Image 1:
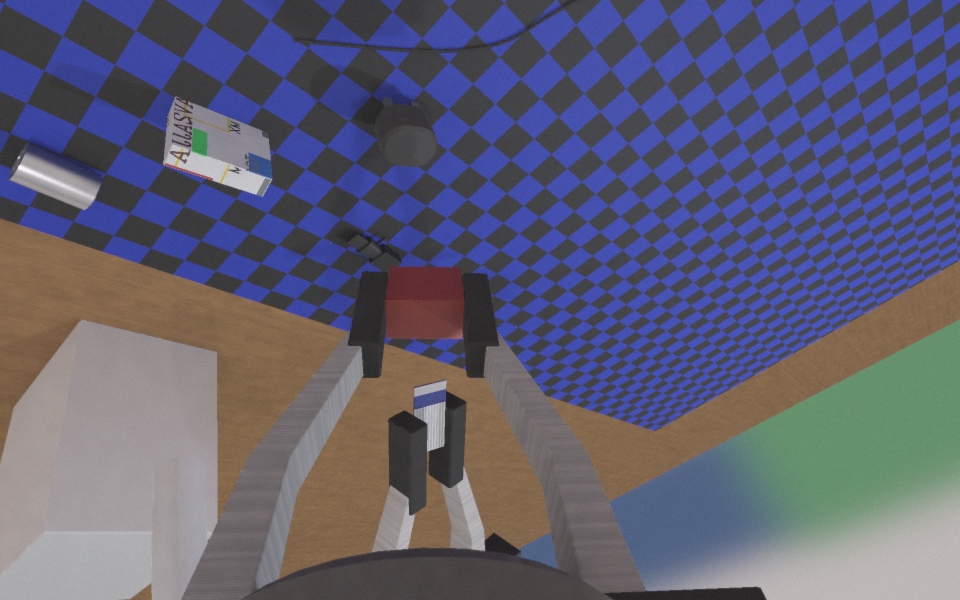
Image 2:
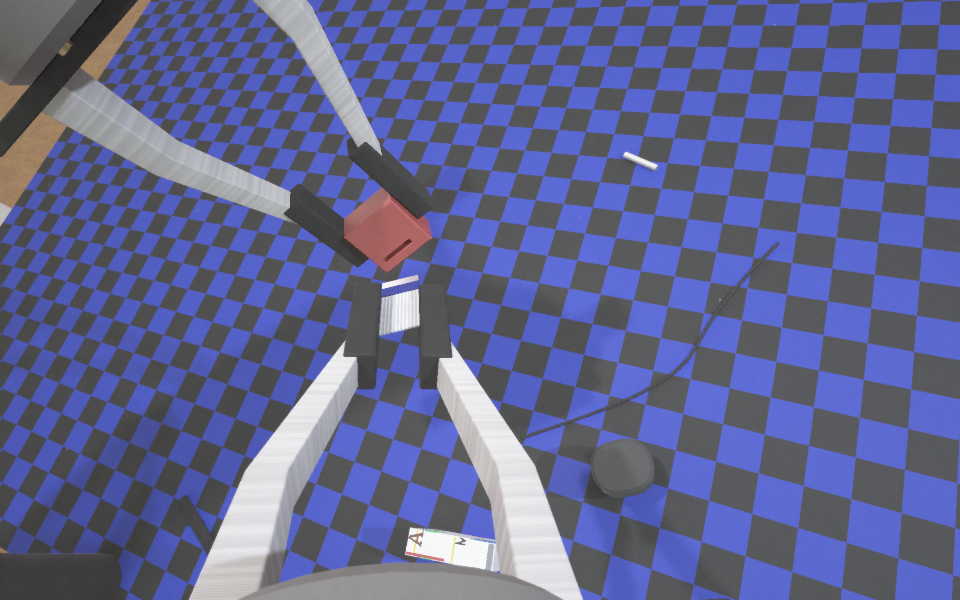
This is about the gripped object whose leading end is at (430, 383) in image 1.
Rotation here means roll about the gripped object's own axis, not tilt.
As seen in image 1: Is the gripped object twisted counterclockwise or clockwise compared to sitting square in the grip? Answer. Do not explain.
clockwise
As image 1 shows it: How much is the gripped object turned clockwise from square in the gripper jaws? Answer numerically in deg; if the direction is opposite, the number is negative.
+18
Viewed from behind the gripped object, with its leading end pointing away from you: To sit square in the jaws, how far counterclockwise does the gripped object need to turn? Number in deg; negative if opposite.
-18
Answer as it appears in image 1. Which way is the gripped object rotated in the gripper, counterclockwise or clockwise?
clockwise
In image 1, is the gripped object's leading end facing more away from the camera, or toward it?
toward
